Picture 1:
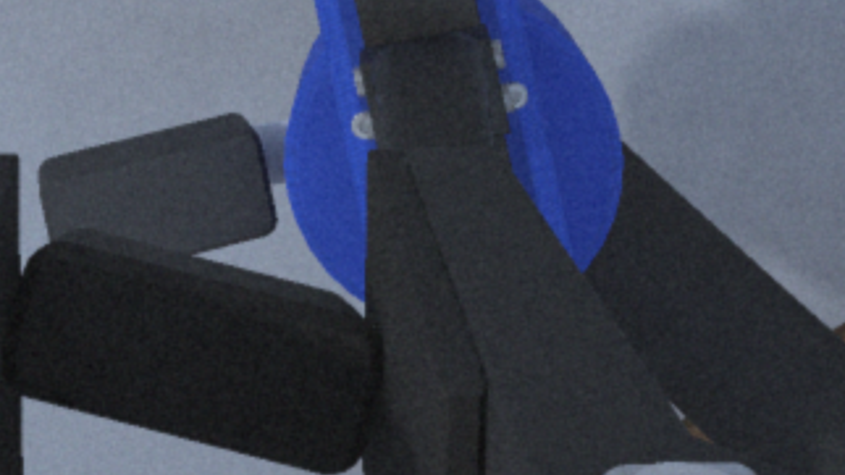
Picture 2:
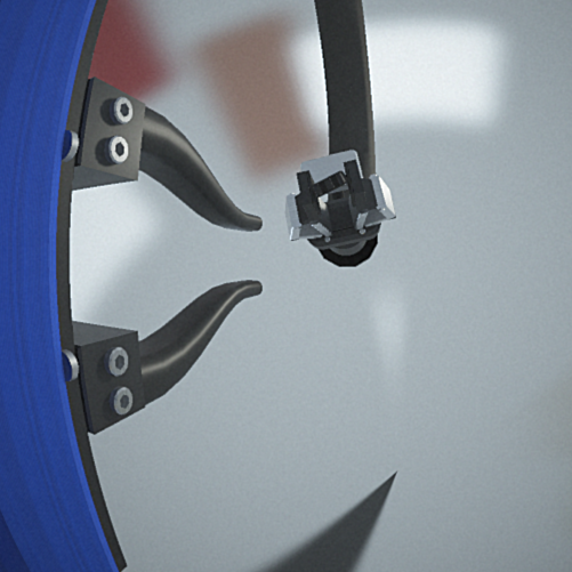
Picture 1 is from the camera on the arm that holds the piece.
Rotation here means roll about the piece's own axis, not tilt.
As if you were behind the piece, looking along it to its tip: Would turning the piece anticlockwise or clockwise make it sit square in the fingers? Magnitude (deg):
15 degrees anticlockwise
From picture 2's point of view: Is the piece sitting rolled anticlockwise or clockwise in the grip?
Anticlockwise
